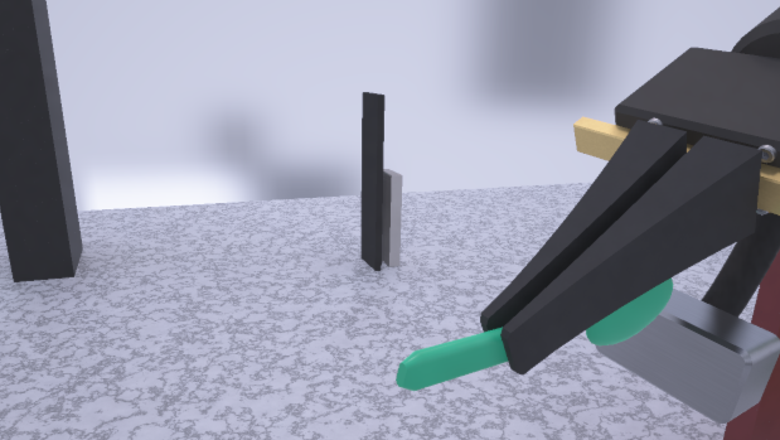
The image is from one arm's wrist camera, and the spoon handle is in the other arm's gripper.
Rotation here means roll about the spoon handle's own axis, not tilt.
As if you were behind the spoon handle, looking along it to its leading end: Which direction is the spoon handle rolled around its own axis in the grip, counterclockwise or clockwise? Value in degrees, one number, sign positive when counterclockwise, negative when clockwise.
7
